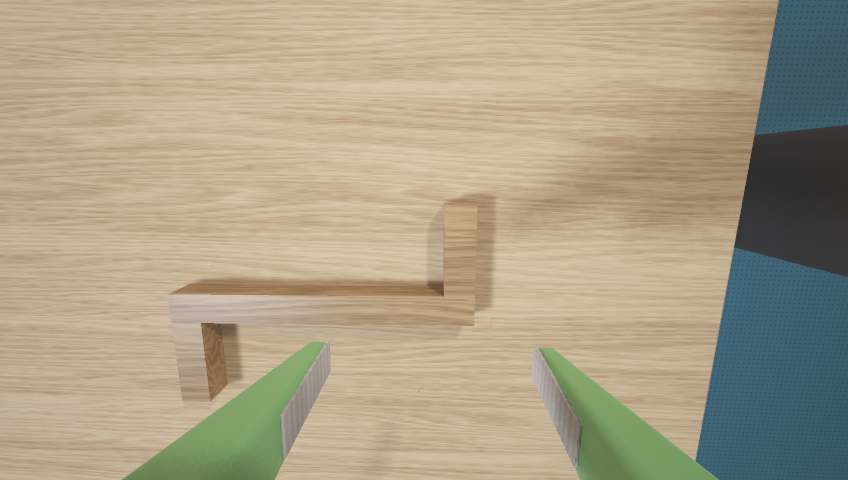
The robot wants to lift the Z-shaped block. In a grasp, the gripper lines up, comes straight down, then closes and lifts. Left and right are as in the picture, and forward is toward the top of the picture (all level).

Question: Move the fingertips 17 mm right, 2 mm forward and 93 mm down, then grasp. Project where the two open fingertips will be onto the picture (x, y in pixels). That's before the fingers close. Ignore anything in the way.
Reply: (409, 266) and (520, 269)

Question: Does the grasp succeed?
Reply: Yes

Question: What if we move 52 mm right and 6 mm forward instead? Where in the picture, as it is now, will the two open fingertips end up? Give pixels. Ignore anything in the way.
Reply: (511, 338) and (721, 344)

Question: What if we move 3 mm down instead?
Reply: (332, 350) and (530, 356)
